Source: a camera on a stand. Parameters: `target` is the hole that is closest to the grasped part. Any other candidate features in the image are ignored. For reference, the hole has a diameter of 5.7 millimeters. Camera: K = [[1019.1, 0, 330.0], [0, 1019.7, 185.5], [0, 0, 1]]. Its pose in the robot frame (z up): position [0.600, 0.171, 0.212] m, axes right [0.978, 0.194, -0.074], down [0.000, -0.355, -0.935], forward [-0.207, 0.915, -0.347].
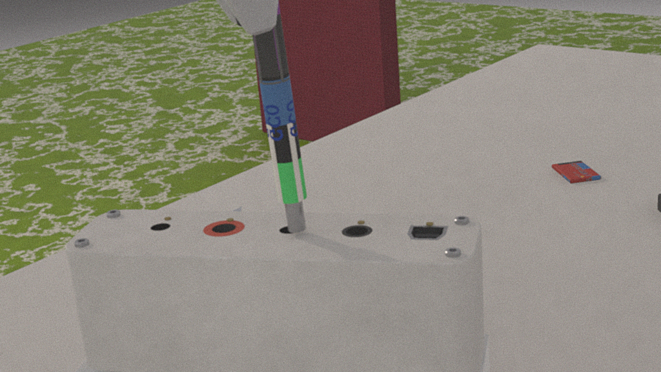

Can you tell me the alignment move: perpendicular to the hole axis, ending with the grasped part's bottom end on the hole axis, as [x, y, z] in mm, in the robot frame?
[-2.9, 2.6, 0.0]
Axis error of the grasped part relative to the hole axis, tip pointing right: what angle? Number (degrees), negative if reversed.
3.1
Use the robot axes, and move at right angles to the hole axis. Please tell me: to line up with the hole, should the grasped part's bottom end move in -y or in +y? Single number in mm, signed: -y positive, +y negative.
-2.6
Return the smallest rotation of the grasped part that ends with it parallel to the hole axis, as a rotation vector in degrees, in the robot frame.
[-2, 3, 0]
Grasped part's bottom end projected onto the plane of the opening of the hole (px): (297,233)
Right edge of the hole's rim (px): (299,228)
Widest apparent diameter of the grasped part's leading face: 18 px
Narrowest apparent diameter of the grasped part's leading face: 7 px
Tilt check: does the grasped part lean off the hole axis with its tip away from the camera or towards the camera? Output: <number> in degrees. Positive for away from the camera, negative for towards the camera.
1.0
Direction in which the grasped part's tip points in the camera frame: [0.13, 0.92, 0.36]
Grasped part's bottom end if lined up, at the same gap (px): (289,225)
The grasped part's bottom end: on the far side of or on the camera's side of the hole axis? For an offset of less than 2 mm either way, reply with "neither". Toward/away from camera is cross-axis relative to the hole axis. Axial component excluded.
Camera's side
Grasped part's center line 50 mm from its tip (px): (270,49)
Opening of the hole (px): (289,229)
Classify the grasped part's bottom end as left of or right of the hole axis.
Right
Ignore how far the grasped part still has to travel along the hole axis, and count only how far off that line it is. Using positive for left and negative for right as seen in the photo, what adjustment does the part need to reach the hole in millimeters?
+2.1 mm
